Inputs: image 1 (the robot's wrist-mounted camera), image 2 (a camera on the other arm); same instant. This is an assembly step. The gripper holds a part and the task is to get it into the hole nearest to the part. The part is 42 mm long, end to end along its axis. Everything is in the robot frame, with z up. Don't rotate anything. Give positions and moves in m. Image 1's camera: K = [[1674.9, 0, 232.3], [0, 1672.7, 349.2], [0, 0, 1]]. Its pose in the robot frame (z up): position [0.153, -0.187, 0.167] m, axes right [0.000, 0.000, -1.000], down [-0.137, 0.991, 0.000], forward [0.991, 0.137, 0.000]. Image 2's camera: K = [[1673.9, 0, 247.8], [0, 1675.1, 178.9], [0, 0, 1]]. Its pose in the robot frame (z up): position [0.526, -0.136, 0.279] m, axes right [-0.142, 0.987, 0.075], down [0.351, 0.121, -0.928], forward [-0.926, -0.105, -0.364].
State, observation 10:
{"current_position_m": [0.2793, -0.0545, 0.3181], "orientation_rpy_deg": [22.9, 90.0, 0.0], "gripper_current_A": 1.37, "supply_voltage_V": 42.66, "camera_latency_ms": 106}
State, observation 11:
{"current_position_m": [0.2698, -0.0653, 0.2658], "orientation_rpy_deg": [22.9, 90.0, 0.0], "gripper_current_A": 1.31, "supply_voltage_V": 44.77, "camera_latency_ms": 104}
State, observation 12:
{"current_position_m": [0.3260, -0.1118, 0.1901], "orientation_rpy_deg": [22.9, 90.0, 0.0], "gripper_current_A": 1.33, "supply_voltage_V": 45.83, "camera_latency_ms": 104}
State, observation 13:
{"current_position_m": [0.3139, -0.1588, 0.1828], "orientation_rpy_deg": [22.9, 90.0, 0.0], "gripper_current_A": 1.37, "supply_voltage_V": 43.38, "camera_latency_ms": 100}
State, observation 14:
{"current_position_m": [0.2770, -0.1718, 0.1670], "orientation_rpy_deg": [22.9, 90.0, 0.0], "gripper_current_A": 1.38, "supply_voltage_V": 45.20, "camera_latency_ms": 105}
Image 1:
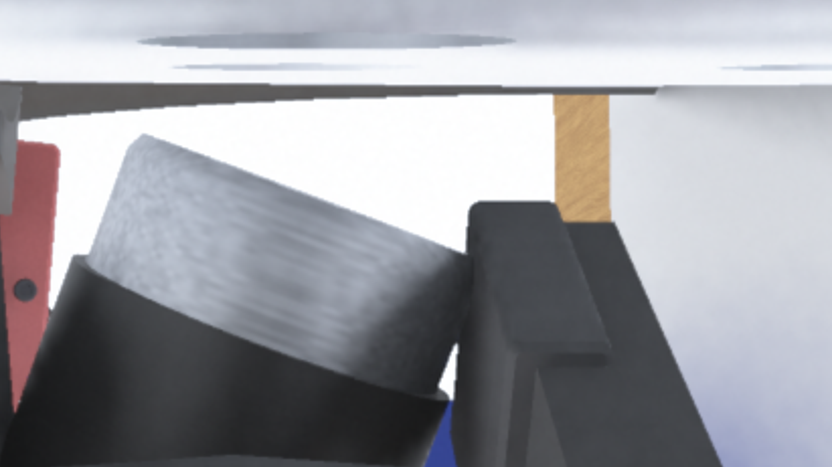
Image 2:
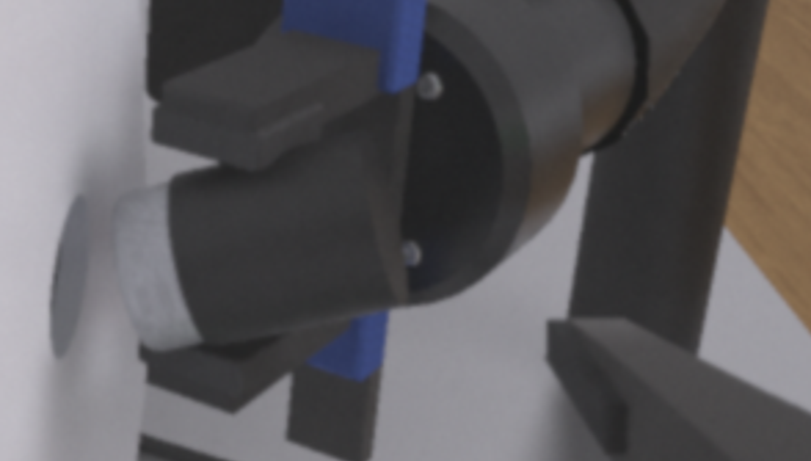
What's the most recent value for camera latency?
105 ms
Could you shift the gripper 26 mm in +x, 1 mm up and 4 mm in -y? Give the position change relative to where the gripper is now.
[0.0260, -0.0040, 0.0010]
